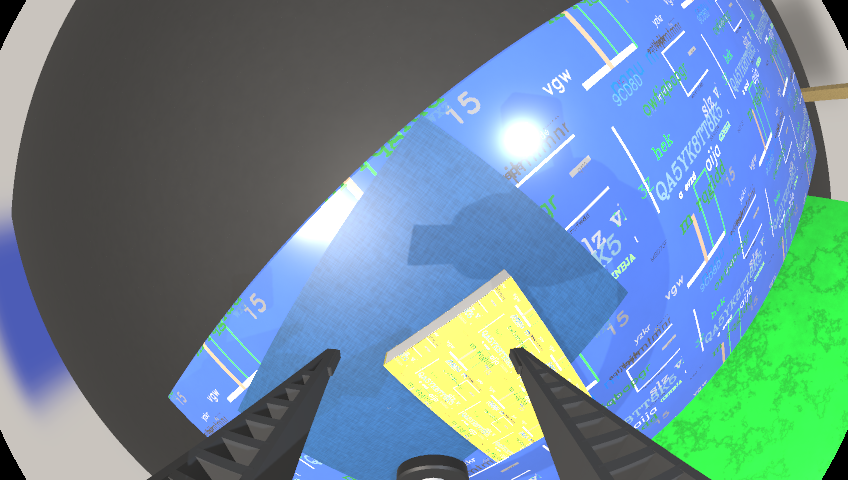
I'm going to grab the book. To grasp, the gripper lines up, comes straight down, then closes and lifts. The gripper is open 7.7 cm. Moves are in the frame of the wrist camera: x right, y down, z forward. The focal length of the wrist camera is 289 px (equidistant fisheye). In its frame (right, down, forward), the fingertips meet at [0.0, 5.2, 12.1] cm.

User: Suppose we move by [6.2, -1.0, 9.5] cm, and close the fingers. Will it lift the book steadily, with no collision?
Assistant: No.

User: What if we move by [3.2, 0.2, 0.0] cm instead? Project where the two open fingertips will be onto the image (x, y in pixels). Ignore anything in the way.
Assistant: [410, 361] and [569, 350]

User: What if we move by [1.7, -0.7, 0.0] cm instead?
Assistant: [376, 340] and [544, 334]

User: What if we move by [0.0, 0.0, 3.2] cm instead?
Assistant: [355, 332] and [493, 331]

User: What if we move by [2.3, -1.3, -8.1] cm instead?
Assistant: [341, 455] and [684, 401]
